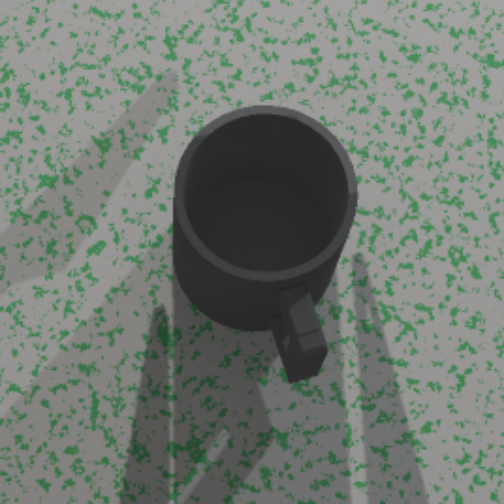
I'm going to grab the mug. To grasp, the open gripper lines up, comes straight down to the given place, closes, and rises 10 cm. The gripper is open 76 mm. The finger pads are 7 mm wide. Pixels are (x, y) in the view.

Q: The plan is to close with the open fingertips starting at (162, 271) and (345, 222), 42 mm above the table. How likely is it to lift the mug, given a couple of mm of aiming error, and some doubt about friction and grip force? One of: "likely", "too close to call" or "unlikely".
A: too close to call
